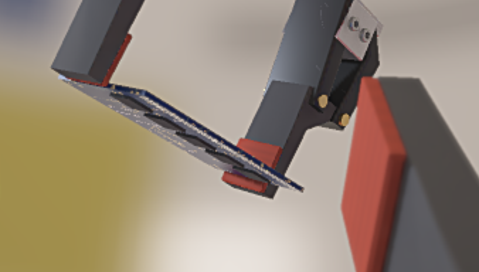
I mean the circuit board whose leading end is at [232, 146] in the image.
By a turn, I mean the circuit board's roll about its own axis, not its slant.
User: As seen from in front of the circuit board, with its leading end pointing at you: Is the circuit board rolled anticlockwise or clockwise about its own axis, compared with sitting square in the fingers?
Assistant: anticlockwise
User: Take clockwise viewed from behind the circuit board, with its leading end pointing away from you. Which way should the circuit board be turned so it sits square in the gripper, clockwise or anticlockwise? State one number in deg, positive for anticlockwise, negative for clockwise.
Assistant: 3
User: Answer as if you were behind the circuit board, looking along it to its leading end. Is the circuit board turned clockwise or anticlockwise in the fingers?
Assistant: clockwise
